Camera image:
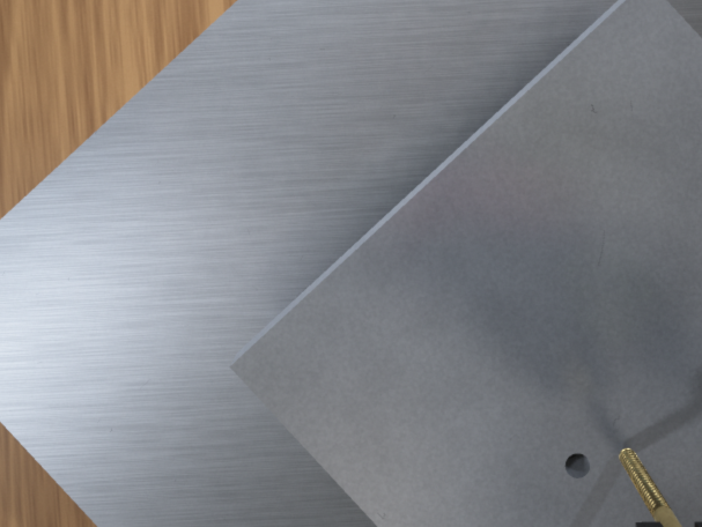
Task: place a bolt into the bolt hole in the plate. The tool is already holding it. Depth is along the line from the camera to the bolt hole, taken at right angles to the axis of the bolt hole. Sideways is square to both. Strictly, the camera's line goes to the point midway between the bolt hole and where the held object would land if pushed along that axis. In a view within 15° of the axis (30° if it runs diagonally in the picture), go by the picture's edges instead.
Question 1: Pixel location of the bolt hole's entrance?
(577, 465)
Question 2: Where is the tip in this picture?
(627, 456)
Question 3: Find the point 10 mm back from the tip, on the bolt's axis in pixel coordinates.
(658, 506)
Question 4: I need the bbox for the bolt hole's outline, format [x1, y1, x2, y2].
[565, 453, 590, 478]
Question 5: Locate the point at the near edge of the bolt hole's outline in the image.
(571, 455)
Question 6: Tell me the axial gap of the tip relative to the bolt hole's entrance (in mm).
1.3 mm
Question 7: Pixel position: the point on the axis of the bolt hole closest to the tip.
(580, 471)
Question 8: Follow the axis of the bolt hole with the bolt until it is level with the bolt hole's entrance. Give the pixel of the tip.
(623, 450)
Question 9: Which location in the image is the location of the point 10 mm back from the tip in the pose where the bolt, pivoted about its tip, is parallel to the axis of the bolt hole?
(661, 508)
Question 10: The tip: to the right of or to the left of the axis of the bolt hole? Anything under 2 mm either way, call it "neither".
Right
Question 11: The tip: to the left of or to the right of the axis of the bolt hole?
Right
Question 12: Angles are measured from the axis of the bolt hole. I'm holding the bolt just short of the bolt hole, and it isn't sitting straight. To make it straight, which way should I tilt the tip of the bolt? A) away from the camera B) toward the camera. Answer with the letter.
B
